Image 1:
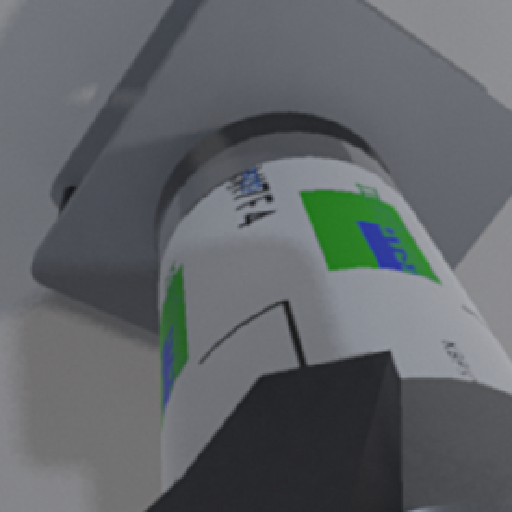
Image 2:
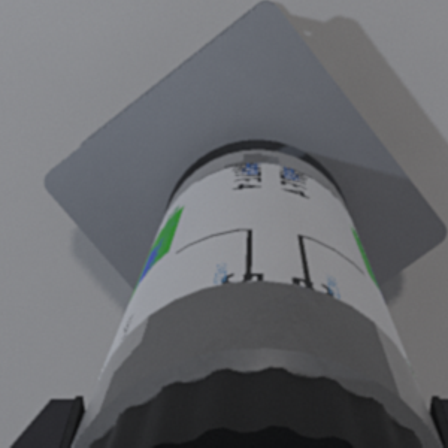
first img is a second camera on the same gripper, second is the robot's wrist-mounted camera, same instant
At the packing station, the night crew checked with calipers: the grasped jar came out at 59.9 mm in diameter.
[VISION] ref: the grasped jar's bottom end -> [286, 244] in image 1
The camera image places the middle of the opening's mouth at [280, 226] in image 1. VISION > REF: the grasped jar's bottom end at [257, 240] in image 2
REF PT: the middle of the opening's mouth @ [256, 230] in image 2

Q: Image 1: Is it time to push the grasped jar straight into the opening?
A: Yes. It's lined up and straight, so slide it straight in.
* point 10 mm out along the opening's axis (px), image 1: [286, 245]
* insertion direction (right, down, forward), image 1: [-0.27, -0.37, 0.89]
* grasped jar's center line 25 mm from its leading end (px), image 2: [257, 274]
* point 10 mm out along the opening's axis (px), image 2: [256, 241]
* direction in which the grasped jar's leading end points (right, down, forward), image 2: [0.00, -0.18, 0.98]
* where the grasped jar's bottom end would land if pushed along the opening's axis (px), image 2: [257, 229]
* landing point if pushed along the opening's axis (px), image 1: [280, 226]
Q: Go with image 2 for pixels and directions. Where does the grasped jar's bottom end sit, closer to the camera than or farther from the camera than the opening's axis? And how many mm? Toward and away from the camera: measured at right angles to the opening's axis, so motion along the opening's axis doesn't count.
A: 0 mm
